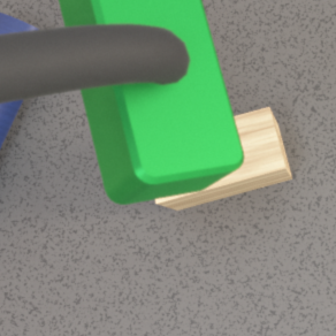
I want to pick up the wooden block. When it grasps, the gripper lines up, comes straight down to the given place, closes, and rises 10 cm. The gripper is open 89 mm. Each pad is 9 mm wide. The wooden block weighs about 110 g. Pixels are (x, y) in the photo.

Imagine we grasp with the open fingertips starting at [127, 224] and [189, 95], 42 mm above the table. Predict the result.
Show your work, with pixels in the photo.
Way in: clear.
The fingers overlap it by 19 mm from their tips.
They meet a corner or a slope.
That's too steep for friction to hold.
Answer: It slips out as the fingers close.
